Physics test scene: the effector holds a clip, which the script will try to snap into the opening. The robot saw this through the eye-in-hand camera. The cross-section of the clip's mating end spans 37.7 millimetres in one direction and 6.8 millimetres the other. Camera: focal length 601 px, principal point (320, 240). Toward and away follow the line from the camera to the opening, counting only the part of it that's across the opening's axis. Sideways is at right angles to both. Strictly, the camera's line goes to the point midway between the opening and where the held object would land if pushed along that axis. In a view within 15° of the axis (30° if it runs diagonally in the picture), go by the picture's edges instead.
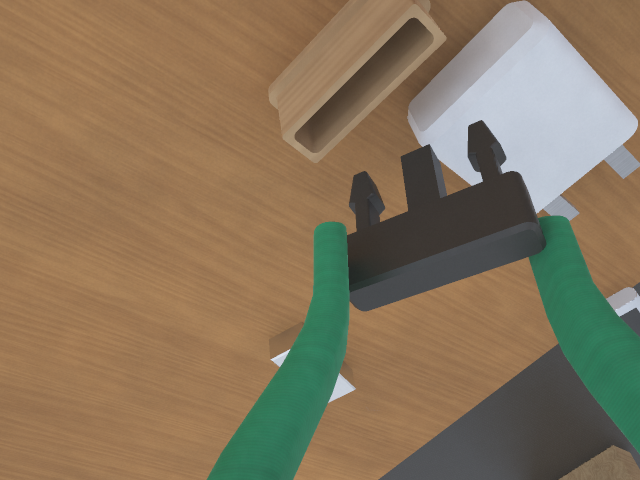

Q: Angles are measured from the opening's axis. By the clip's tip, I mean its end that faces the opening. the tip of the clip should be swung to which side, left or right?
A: left
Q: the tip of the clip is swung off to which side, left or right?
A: right
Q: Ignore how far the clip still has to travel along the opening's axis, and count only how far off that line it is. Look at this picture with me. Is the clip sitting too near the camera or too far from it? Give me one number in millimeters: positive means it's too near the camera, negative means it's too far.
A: -20.6 mm
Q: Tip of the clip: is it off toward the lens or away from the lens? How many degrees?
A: Toward the lens, 4°
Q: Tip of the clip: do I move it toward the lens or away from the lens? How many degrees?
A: Away from the lens, 4°
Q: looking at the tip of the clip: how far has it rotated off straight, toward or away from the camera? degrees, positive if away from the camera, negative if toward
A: -4°
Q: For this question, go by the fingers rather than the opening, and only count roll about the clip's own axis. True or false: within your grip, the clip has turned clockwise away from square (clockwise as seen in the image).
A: False
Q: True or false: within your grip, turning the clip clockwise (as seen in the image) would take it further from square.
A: False
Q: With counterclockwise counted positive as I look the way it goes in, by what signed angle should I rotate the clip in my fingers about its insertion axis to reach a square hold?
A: -28°
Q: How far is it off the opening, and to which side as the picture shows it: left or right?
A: 6.1 mm to the right
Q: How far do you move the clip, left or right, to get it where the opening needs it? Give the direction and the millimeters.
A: 6.1 mm left
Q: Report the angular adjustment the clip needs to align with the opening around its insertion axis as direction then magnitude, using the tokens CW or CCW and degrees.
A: CCW 15
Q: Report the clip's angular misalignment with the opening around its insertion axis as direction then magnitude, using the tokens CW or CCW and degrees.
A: CW 15
